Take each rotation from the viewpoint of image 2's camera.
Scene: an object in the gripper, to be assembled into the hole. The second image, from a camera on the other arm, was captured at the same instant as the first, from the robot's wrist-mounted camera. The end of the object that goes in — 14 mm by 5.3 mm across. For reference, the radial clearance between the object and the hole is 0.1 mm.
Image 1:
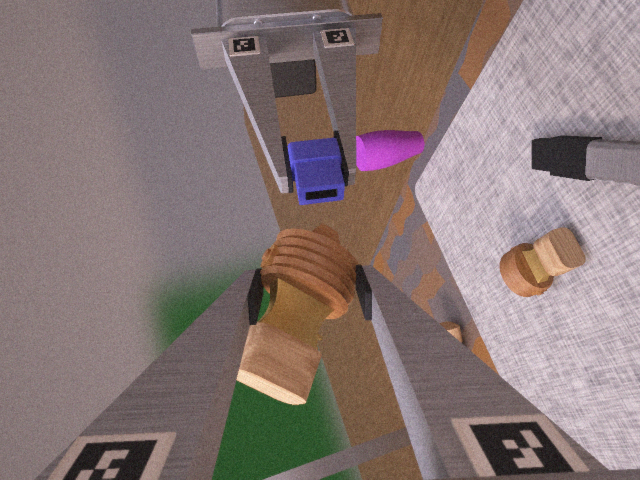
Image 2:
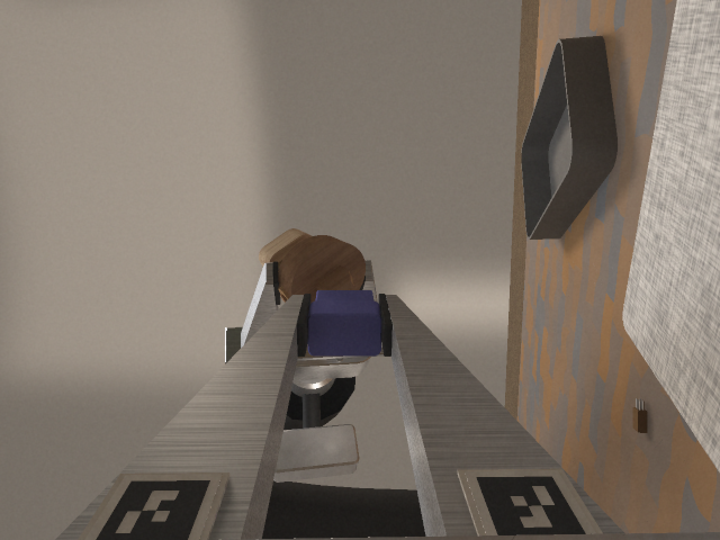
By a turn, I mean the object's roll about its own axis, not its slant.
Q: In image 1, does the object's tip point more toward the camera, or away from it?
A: away
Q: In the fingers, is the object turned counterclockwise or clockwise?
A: counterclockwise
